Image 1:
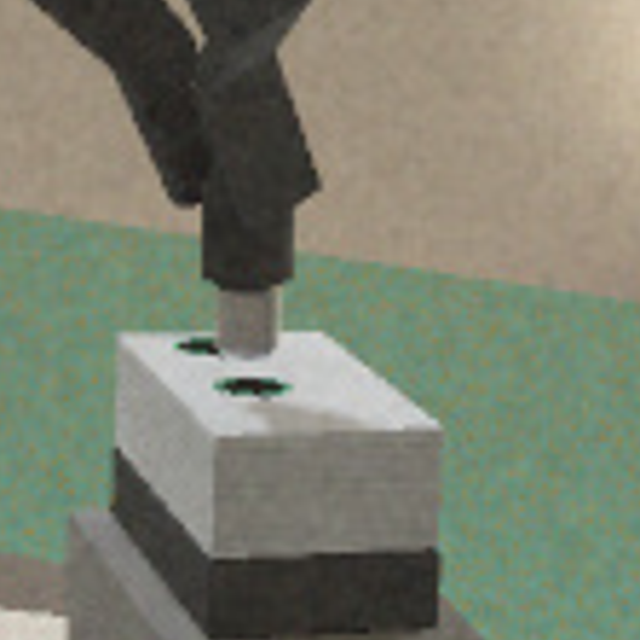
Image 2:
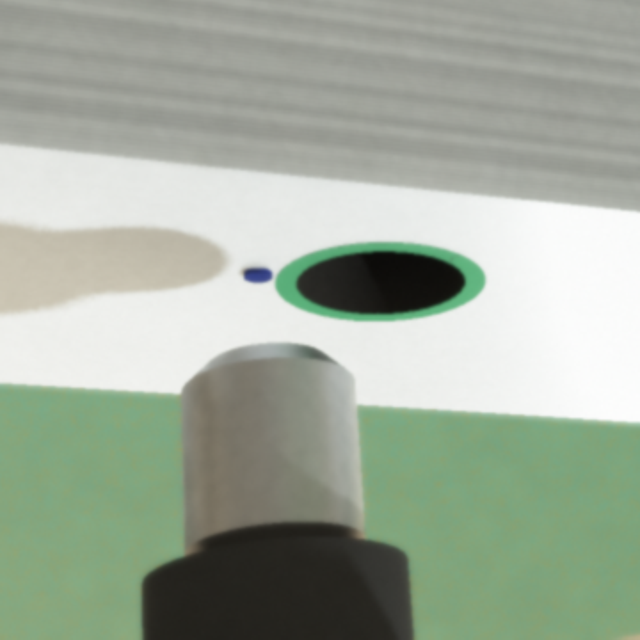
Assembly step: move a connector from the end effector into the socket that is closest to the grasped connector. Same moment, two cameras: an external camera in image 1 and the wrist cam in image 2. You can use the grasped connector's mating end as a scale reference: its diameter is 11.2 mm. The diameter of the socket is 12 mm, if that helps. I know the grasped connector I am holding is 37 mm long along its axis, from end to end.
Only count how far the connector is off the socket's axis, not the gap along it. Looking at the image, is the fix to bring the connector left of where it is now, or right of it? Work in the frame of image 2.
The fix is to bring it right.
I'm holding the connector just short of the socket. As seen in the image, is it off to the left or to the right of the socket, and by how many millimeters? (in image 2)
To the left, 7.6 mm
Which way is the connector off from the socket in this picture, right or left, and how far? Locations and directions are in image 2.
Left, 7.6 mm
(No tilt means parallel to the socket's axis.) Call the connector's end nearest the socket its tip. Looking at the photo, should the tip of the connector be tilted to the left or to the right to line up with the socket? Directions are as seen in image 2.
To the right.
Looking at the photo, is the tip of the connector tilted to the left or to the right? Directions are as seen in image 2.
To the left.
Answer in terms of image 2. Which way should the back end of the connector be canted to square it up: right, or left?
It should be canted left.
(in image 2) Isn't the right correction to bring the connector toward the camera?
No
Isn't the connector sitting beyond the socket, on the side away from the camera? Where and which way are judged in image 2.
No
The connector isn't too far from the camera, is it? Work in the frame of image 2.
No, it isn't.
